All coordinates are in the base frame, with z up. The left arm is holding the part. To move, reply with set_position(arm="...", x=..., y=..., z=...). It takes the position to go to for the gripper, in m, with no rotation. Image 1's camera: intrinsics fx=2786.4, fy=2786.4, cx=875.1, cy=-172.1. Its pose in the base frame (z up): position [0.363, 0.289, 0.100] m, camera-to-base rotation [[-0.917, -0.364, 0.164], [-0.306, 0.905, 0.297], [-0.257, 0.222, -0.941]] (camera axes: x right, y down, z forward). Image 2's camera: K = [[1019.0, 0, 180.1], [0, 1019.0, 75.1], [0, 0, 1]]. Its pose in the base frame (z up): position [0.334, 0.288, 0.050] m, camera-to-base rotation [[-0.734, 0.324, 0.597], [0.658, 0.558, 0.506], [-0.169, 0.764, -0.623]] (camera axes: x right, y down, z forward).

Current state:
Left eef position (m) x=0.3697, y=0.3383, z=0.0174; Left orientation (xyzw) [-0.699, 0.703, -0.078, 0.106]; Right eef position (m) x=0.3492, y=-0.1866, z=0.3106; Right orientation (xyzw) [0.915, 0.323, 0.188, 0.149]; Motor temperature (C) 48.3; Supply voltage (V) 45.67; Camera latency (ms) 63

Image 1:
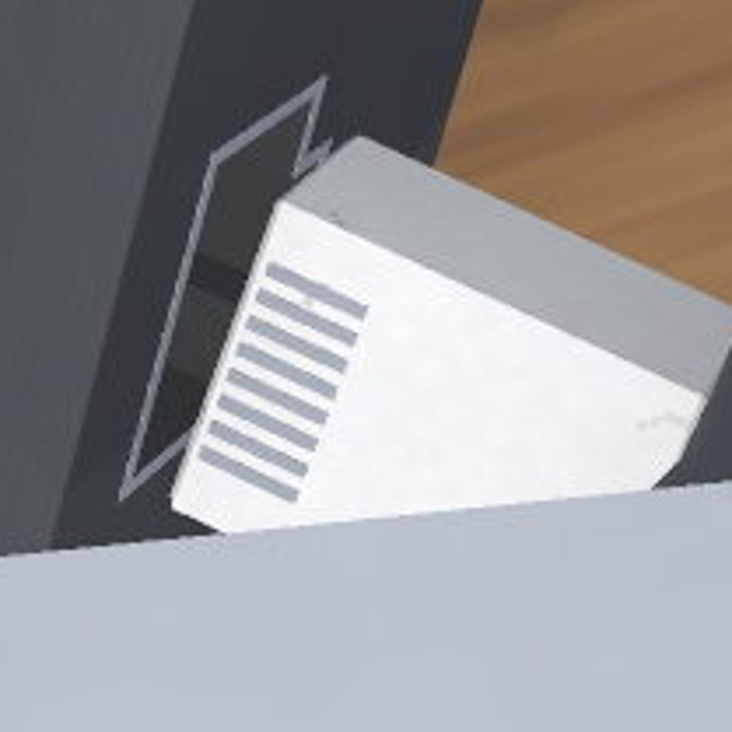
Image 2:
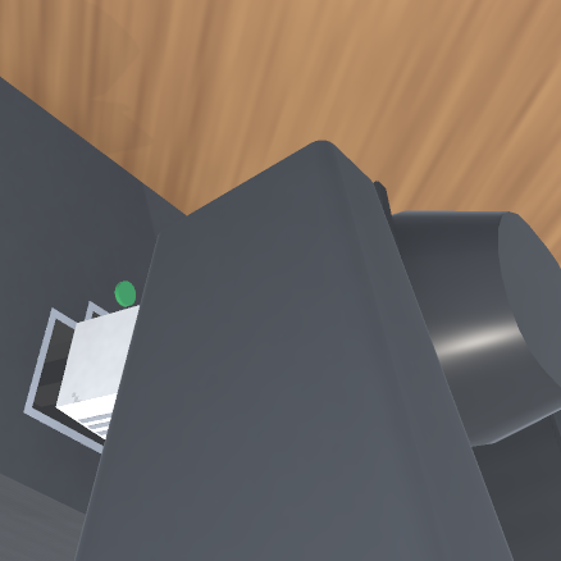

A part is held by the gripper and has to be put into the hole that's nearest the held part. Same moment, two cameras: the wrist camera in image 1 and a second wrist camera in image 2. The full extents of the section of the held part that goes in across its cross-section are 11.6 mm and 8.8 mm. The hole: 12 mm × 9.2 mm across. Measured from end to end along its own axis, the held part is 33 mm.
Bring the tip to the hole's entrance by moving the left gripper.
set_position(arm="left", x=0.3715, y=0.3382, z=0.0167)

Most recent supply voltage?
45.67 V
